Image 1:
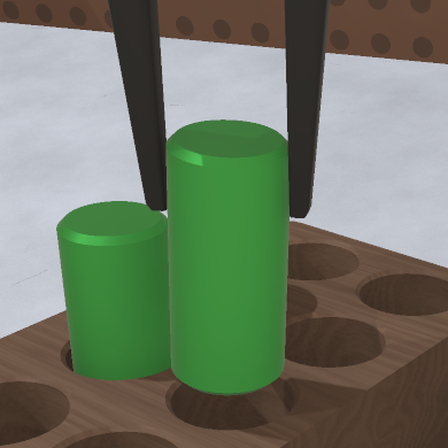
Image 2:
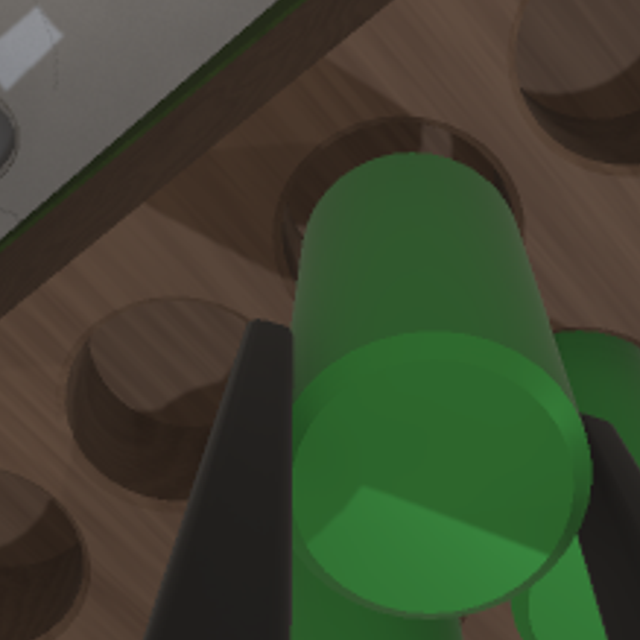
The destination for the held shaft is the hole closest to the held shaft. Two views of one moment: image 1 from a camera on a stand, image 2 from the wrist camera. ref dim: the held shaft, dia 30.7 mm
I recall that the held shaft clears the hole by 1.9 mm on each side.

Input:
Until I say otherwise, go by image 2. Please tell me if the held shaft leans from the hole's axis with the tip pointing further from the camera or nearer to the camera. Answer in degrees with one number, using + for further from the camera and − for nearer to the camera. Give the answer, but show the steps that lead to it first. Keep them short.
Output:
If it were straight, the held shaft would be seen about 23° from end-on
It's seen about 20° from end-on
Its back end leans 23 - 20 = 3° nearer to the camera, so its tip points further from the camera
Answer: +3

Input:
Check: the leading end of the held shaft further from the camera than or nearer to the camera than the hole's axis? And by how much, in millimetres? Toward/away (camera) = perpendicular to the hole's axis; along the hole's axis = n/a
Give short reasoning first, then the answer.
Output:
Image 2: tip at (411, 254), hole at (399, 237)
Image 1: tip at (228, 369), hole at (233, 394)
Let g be the gap along the axis, d the offset away from image 2's camera, and s the offset to the right in image 2
s ≈ 1.3 mm
In image 2 it looks 2.6 mm out along the axis: 0.37 g + 0.93 d - 0.01 s = 2.6
In image 1 it looks 7.1 mm out along the axis: 0.86 g + 0.48 d - 0.14 s = 7.1
Solving: g = 8.9 mm, d = -0.7 mm
Answer: Nearer, 0.7 mm

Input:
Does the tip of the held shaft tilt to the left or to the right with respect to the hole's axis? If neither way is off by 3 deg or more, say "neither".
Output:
neither
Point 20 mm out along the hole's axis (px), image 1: (230, 331)
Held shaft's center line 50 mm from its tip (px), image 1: (228, 201)
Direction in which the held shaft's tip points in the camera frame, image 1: [-0.09, 0.87, 0.49]
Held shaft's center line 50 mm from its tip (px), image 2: (425, 411)
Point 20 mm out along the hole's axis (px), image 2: (408, 292)
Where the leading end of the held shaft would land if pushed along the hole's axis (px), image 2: (407, 231)
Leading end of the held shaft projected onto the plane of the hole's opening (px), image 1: (229, 396)

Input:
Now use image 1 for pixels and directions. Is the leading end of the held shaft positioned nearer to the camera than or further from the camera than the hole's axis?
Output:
Nearer
